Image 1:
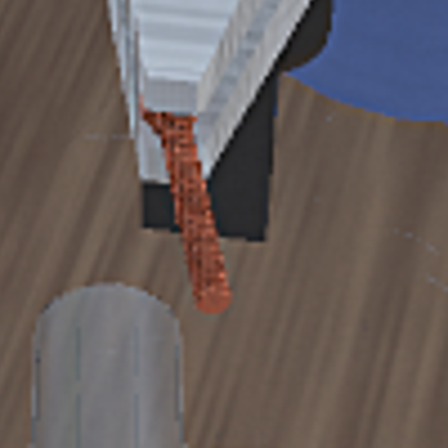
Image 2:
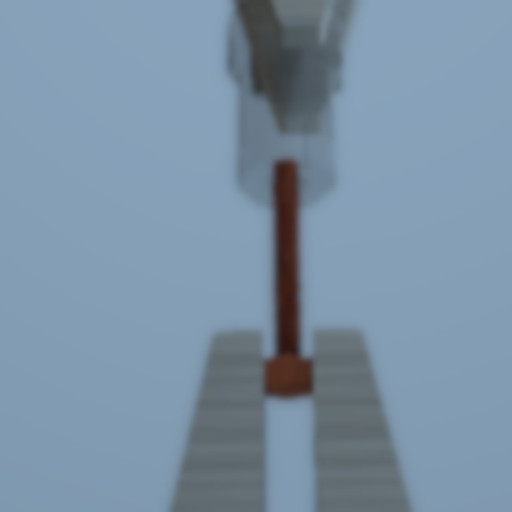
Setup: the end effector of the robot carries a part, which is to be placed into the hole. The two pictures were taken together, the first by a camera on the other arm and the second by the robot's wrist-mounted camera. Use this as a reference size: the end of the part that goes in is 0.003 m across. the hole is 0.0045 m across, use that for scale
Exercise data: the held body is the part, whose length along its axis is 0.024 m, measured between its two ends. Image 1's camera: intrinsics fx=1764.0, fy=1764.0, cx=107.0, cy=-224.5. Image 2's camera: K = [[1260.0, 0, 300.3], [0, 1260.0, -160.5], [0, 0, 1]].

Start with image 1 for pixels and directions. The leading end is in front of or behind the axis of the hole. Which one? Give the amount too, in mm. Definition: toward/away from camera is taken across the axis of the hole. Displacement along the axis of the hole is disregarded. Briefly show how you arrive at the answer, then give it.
Image 1: leading end at [213, 302], hole at [107, 328]
Image 2: leading end at [285, 163], hole at [286, 185]
Let g be the gap along the axis, d the offset away from image 1's camera, and s the offset to the right in image 1
s ≈ 8.4 mm
In image 1 it looks 1.9 mm out along the axis: 0.79 g - 0.62 d + 0.02 s = 1.9
In image 2 it looks -0.1 mm across the axis (right is positive): -1.0 d + 0.04 s = -0.1
Solving: g = 2.5 mm, d = 0.4 mm
=> behind, 0.4 mm

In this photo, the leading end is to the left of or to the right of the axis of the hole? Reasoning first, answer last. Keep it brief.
Leading end at [213, 302], hole at [107, 328]
Gap along the axis ≈ 2.5 mm
Pushed straight in, it lands at [215, 329]
Its miss has a component of 108.0 px to the right
Scale that way ≈ 12.85 px/mm
Offset = 108.0 / 12.85 = 8.4 mm
=> right

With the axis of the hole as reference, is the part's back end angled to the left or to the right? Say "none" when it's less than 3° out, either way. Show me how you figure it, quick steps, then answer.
Leading end at [213, 302]
20 mm back along its center line: [173, 120]
If it were straight, that would be at [202, 118]
The difference has a component of 29.4 px to the left
At about 11.33 px/mm, that's 29.4 / 11.33 = 2.6 mm
Its back end leans asin(2.6 / 20) = 7° that way, so its leading end points to the right
=> left
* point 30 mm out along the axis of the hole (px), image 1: [107, 58]
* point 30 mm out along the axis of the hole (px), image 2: [290, 459]
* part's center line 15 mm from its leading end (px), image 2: [287, 303]
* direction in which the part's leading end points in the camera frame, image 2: [-0.02, -0.77, 0.63]
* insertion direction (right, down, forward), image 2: [-0.02, -0.69, 0.73]
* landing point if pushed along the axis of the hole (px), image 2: [285, 143]
